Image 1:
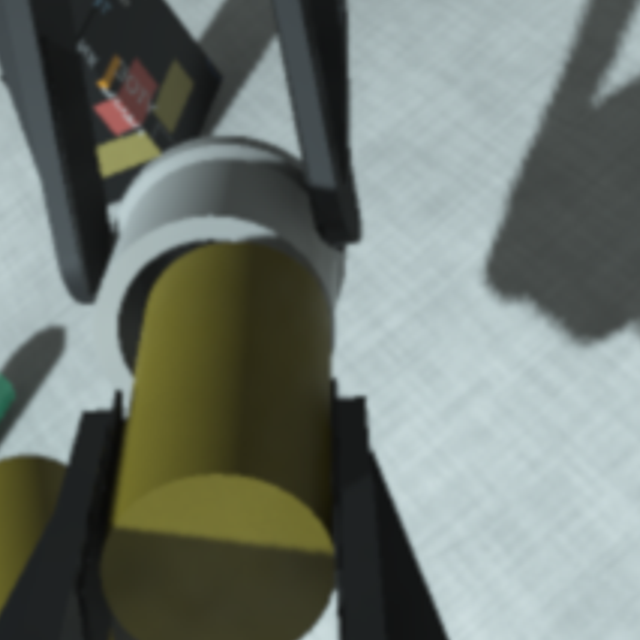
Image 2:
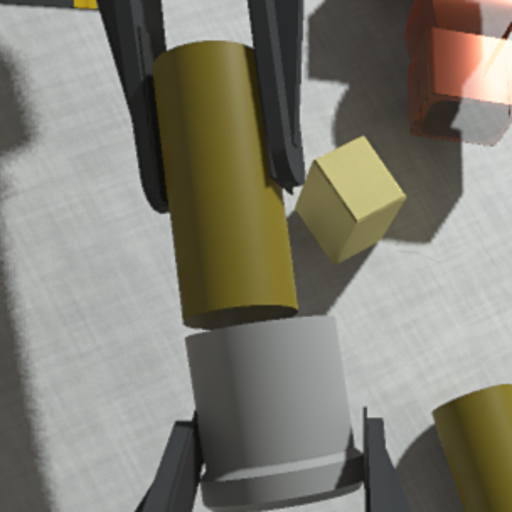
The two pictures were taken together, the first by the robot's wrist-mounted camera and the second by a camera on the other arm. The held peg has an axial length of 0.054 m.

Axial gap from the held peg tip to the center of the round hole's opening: 2.5 mm
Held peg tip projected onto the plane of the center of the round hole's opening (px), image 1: (239, 317)
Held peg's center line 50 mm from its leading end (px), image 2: (211, 83)

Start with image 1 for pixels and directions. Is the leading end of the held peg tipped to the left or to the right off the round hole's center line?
Left
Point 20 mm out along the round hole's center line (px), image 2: (245, 230)
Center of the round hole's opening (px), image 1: (215, 331)
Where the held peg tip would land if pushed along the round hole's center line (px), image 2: (243, 329)

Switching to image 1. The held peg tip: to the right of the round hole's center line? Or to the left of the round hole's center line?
Right

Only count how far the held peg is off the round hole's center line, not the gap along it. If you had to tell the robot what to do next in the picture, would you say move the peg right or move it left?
I'd say move it left.
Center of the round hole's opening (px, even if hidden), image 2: (260, 327)
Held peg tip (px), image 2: (241, 317)

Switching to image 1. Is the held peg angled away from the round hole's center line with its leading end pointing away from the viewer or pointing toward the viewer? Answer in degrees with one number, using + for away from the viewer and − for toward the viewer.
-6
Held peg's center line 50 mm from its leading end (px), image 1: (221, 553)
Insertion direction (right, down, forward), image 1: [-0.08, -0.35, 0.93]
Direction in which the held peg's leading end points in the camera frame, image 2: [0.14, 0.99, -0.09]
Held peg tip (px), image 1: (238, 324)

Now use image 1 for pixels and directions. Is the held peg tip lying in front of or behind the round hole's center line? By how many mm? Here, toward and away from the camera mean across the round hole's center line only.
In front, 2.4 mm

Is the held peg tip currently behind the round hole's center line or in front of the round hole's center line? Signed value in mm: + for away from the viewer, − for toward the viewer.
-2.4

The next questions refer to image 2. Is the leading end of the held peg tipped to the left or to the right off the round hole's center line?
Left
